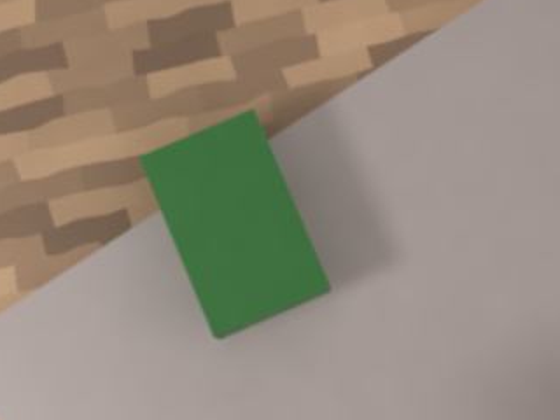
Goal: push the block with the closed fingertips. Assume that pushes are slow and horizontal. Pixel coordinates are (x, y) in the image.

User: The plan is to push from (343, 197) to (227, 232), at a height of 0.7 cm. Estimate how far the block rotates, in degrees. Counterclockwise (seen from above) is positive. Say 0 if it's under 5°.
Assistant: 0
